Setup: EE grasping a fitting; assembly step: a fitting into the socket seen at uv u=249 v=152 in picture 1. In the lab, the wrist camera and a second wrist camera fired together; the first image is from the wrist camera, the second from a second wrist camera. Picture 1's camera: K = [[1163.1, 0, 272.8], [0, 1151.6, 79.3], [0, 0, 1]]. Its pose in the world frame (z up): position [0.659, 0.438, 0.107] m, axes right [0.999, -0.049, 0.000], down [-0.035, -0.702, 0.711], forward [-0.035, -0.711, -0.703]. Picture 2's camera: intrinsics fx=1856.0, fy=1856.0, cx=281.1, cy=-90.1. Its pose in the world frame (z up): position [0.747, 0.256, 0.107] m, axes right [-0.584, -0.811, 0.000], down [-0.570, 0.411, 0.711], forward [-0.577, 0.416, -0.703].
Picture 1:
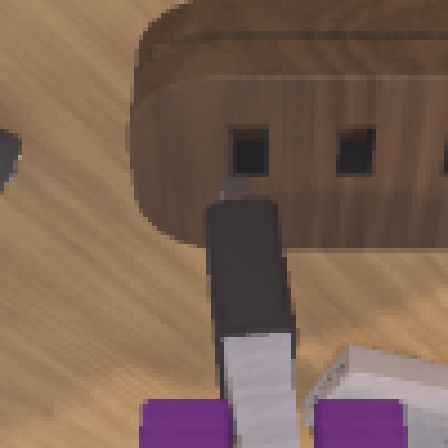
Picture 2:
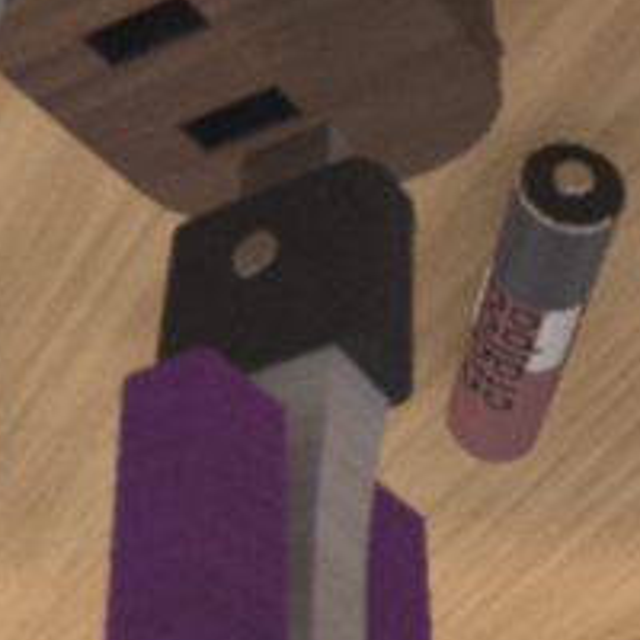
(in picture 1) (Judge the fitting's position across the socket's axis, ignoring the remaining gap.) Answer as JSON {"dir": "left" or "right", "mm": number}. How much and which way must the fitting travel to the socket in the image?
{"dir": "right", "mm": 2}
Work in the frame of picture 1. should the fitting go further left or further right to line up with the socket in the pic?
further right
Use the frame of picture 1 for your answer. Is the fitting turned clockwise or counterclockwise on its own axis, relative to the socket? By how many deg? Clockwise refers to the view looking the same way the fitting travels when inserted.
0°
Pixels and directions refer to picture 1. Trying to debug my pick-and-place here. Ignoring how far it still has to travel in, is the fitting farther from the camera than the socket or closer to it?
Farther
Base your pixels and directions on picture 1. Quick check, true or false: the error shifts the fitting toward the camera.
False
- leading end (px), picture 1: [235, 196]
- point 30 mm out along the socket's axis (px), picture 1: [245, 365]
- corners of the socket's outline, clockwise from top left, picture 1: [232, 127], [265, 127], [265, 175], [234, 175]
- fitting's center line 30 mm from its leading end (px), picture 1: [263, 414]
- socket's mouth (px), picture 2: [240, 120]
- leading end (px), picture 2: [297, 148]
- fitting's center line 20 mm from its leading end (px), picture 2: [282, 351]
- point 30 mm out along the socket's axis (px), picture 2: [234, 456]
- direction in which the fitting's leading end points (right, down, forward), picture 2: [0.06, -0.63, 0.77]
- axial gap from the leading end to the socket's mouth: 4 mm
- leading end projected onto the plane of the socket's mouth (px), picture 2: [297, 113]
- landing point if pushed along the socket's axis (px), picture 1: [235, 174]
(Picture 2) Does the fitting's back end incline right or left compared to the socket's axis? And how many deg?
left, 4°
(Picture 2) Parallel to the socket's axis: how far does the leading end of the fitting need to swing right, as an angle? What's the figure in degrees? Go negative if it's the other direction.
-4
